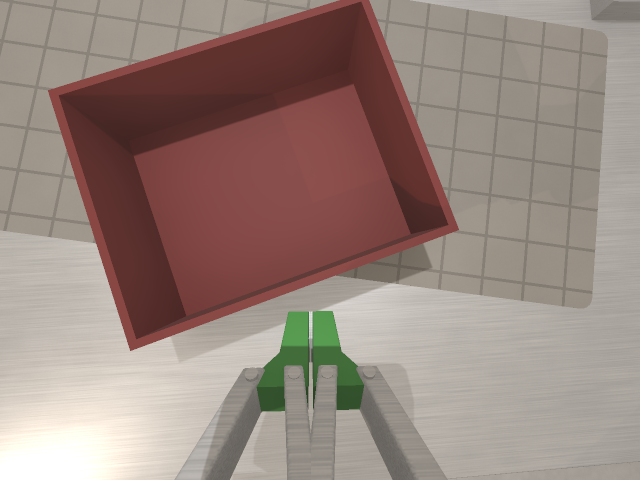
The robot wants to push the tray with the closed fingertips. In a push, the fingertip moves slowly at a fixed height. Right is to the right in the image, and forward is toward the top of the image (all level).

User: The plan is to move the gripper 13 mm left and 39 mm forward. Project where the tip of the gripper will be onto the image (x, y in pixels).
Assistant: (284, 242)

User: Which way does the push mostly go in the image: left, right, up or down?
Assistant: up

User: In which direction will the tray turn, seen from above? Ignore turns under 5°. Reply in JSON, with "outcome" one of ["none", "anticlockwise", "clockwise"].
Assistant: {"outcome": "none"}

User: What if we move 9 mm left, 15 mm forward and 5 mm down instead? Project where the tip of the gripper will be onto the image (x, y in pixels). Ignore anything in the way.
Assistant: (292, 291)

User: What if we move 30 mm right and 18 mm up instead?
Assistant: (382, 333)

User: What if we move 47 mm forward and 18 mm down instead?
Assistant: (310, 228)

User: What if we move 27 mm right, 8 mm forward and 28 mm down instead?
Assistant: (357, 297)
